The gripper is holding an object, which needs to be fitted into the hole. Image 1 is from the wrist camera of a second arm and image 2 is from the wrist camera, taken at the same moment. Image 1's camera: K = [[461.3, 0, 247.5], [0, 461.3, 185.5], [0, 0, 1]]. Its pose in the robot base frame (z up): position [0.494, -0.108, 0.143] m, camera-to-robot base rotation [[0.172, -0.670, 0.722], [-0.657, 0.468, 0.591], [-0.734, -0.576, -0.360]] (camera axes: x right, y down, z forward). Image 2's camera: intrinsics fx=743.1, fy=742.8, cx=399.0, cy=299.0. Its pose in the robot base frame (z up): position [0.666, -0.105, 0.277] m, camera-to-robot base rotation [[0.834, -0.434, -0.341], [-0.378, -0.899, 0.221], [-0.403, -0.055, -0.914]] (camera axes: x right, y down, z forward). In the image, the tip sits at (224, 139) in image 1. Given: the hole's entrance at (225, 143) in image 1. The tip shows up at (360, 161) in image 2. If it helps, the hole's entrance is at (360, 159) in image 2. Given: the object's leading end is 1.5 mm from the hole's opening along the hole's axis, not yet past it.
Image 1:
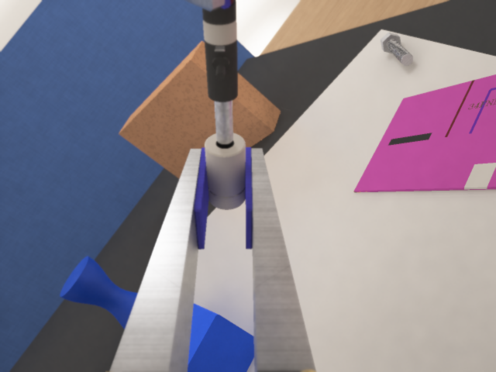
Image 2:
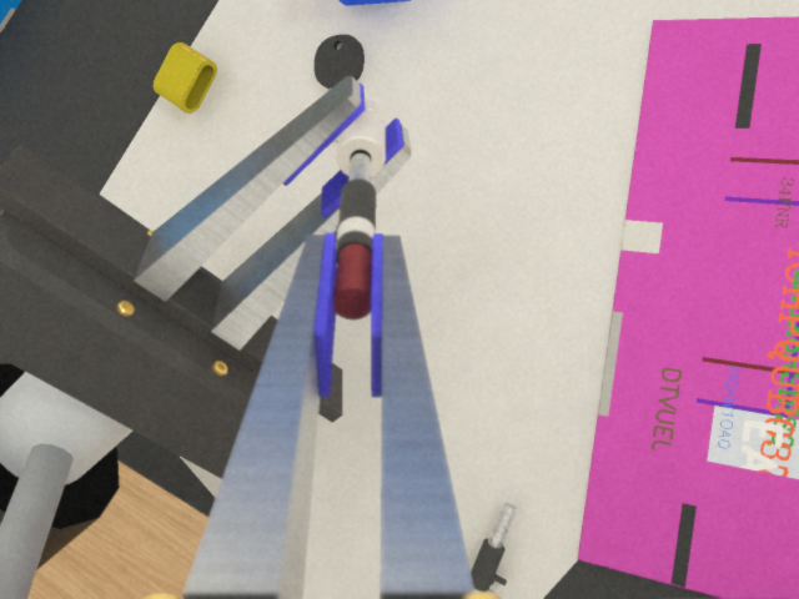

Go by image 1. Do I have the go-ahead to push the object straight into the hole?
Yes. It's lined up and straight, so slide it straight in.
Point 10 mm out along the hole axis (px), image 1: (223, 116)
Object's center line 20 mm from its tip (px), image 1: (222, 82)
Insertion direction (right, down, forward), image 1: [0.00, 0.73, 0.68]
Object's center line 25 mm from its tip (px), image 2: (357, 213)
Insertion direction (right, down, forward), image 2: [-0.01, -0.63, 0.77]
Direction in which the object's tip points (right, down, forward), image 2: [-0.01, -0.63, 0.77]
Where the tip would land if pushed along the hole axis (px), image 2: (360, 159)
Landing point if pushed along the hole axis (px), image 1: (225, 143)
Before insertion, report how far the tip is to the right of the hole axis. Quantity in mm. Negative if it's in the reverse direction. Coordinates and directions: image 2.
0.0
